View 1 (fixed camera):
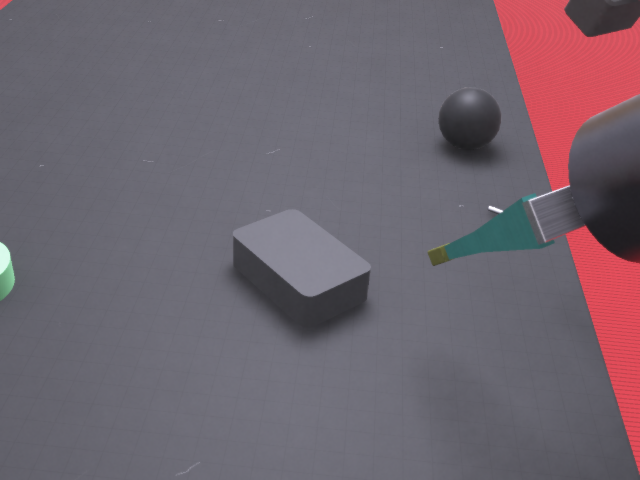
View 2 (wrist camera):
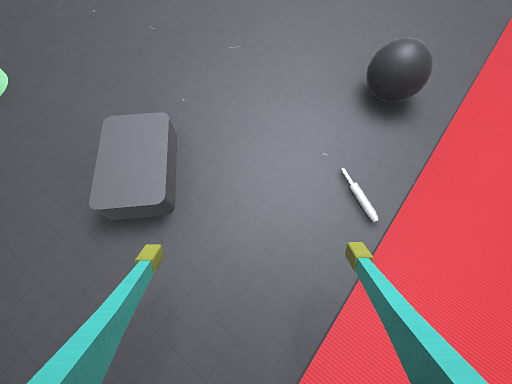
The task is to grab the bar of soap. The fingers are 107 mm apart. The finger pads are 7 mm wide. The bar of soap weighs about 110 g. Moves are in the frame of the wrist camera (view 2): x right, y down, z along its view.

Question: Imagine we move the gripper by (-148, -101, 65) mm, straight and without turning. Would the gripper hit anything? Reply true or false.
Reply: false

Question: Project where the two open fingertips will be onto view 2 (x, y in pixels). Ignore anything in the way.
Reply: (15, 112) and (143, 111)
